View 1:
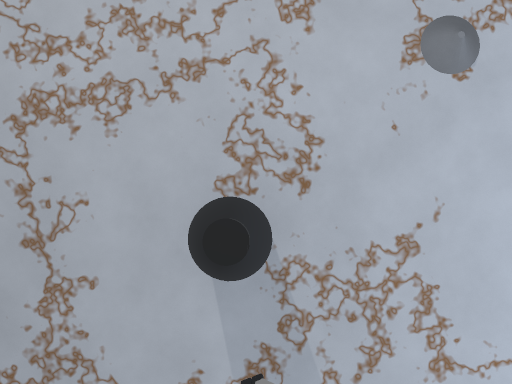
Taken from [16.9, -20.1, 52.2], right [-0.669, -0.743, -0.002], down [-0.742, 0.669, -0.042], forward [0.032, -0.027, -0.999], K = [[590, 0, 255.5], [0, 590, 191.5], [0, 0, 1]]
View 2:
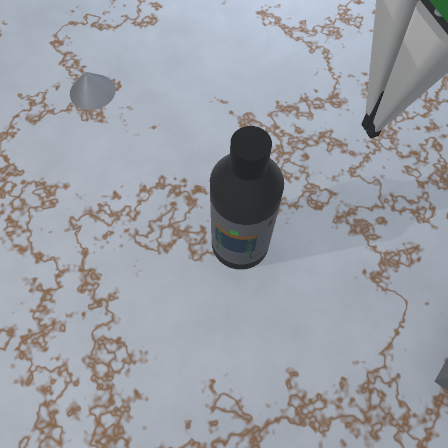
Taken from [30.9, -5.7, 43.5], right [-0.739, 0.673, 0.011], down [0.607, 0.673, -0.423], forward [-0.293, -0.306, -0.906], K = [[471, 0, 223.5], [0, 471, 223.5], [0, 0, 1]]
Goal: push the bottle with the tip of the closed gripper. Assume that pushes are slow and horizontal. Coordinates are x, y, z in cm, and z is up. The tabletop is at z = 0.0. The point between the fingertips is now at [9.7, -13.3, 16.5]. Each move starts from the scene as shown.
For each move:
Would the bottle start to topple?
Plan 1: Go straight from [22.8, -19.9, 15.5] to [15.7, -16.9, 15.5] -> Yes.
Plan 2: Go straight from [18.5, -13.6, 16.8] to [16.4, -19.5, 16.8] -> Yes.
